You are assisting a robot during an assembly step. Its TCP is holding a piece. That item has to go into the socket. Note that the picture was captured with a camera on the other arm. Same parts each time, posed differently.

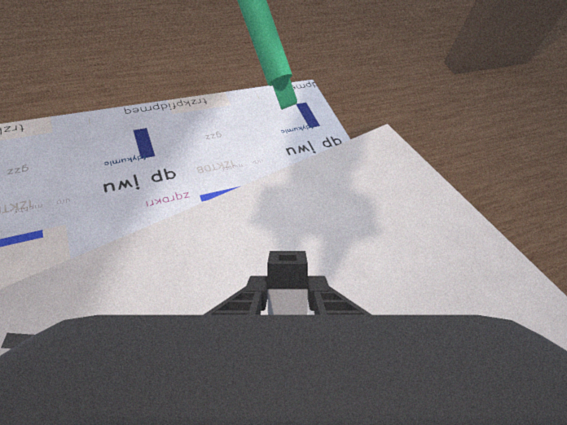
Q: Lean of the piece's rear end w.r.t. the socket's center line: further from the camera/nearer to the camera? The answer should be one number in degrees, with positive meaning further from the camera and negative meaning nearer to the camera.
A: -2
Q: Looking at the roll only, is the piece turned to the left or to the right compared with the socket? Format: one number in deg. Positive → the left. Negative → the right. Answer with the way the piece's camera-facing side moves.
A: 0
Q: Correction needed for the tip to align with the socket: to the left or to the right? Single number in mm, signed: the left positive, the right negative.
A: 1
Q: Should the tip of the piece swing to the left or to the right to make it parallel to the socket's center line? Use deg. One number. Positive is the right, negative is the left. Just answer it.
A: -21
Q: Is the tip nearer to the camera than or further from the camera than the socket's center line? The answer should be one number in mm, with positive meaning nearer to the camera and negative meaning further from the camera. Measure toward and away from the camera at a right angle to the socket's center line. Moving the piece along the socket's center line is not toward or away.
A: -2
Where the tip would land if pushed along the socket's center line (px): (289,255)
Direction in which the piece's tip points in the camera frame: [0.35, 0.90, 0.25]

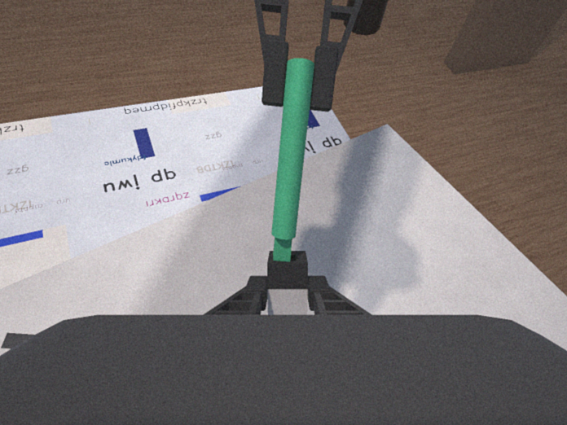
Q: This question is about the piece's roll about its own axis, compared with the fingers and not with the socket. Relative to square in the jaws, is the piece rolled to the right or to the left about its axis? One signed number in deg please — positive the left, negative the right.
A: -2
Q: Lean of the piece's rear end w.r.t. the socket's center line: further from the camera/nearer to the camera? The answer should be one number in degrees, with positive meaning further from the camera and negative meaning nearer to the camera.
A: 0
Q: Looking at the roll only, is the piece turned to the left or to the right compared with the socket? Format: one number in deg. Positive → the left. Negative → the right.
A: -2
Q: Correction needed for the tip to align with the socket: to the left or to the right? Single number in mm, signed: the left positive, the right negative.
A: -3
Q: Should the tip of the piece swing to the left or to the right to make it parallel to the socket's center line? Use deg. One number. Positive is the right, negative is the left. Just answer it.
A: 6
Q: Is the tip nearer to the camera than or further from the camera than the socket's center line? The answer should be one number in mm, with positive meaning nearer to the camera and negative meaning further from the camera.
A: 3
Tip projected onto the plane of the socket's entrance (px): (281,258)
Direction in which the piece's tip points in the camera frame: [-0.10, 0.97, 0.24]

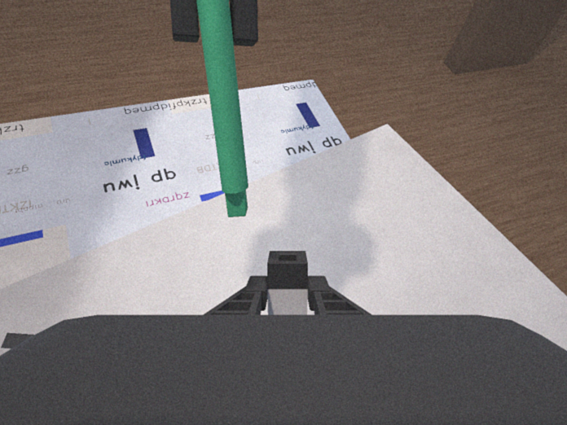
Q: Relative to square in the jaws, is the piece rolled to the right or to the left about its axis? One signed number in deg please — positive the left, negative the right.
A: 15
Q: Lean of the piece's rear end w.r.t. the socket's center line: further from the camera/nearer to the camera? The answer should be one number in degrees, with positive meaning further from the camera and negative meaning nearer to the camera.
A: -7
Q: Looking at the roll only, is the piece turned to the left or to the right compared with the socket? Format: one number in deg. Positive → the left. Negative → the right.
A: -1
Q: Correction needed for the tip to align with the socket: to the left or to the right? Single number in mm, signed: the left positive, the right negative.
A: -22
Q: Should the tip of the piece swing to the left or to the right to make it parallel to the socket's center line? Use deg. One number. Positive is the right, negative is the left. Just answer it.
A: -4
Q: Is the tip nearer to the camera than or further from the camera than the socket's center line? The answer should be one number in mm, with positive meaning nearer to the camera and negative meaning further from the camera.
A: 9
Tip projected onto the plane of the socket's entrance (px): (239,263)
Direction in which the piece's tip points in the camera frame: [0.07, 0.93, 0.36]

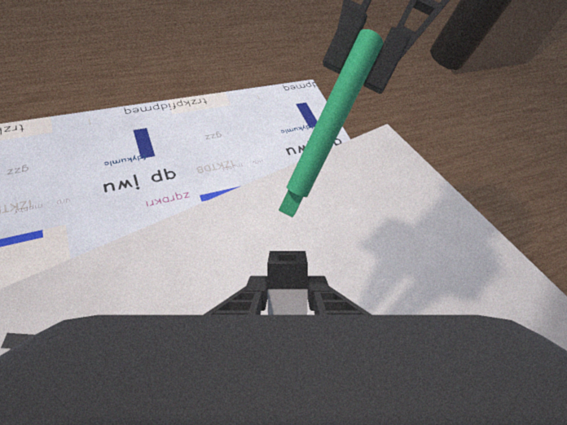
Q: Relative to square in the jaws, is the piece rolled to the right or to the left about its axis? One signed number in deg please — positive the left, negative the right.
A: 0
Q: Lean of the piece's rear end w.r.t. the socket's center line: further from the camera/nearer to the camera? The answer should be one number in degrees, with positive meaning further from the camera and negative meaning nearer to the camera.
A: -2
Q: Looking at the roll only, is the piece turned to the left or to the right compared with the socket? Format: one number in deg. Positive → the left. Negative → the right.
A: 7
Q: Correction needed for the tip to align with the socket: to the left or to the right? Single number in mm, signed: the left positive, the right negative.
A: 0
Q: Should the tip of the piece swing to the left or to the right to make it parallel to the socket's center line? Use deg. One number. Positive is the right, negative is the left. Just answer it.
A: 26
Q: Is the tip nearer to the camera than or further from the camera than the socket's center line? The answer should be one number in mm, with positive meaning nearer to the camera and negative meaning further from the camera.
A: -7
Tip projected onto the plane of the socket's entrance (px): (286,252)
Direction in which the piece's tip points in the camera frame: [-0.43, 0.87, 0.24]

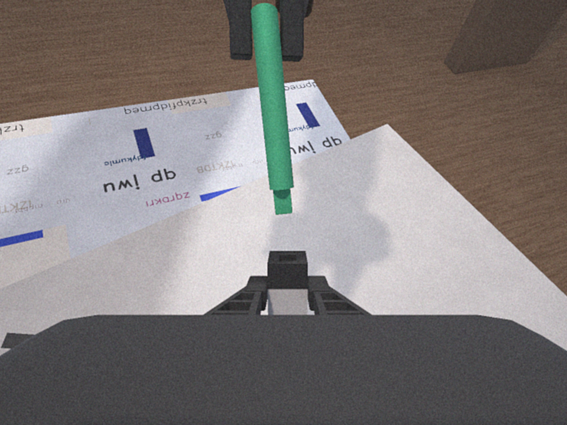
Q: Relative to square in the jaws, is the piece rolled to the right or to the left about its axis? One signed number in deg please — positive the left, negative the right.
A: 9
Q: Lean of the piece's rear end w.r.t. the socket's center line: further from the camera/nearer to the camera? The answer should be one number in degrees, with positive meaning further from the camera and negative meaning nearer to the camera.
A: 2
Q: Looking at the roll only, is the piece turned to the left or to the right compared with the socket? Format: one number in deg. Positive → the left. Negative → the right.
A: 1
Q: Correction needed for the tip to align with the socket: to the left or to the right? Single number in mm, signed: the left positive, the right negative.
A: -1
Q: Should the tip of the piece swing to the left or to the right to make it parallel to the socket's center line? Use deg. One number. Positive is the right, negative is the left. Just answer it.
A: -6
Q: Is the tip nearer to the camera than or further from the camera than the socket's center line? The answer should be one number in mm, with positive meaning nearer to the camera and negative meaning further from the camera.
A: 1
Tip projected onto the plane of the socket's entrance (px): (284,257)
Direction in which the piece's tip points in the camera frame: [0.10, 0.98, 0.20]

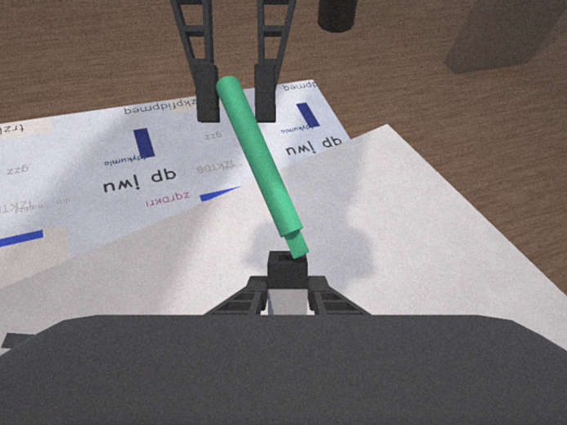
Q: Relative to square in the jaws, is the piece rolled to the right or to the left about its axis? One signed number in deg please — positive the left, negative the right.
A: 3
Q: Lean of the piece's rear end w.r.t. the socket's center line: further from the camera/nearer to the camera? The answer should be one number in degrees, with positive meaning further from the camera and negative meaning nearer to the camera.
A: 14
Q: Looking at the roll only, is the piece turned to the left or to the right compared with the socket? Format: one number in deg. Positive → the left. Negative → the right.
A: 0
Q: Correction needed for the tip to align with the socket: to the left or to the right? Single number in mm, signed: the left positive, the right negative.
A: 7
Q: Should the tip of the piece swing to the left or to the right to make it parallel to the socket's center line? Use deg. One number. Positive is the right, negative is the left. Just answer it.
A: -24
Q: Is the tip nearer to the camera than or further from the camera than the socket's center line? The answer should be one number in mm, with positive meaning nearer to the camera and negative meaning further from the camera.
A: 8
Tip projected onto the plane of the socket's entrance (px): (301,261)
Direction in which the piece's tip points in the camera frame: [0.40, 0.92, -0.02]

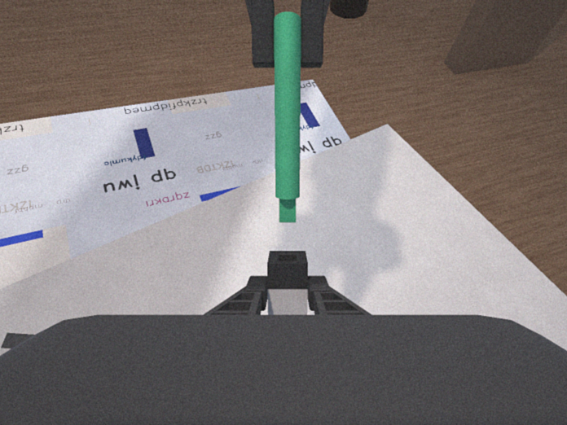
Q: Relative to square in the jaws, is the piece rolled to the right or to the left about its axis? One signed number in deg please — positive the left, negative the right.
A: 0
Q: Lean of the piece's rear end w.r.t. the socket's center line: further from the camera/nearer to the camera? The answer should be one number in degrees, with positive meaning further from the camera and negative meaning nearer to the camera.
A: 0
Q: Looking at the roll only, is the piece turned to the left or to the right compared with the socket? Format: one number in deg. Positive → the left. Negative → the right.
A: 0
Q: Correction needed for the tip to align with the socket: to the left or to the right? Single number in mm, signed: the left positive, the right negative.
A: 0
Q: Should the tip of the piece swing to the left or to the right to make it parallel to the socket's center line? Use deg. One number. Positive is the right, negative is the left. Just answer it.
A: 0
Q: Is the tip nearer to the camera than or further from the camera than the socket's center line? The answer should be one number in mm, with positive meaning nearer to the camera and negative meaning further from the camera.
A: 0
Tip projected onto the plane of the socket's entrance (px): (287,256)
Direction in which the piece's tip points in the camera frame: [0.00, 0.97, 0.24]

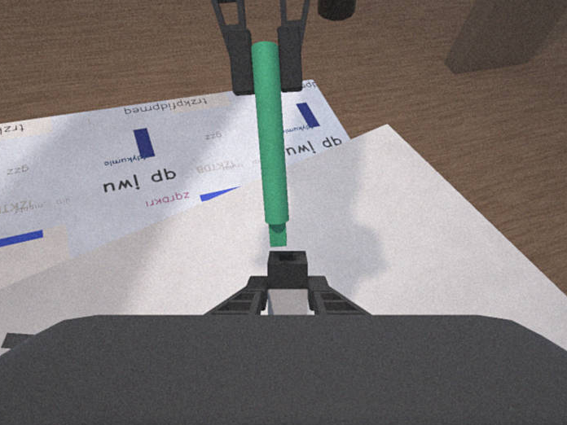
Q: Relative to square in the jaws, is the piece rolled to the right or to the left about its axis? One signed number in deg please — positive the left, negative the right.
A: 0
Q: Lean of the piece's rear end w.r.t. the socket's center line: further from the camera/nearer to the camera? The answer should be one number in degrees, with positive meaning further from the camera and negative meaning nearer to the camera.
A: 0
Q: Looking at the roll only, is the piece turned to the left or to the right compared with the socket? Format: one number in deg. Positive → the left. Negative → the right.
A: 0
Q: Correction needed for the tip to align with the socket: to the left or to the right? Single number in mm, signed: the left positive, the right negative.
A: -4
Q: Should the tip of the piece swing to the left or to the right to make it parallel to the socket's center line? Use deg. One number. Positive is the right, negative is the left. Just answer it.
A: -4
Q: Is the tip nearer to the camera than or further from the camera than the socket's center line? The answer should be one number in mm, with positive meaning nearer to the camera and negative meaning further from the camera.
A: 2
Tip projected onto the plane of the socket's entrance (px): (278,257)
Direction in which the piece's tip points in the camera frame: [0.06, 0.97, 0.24]
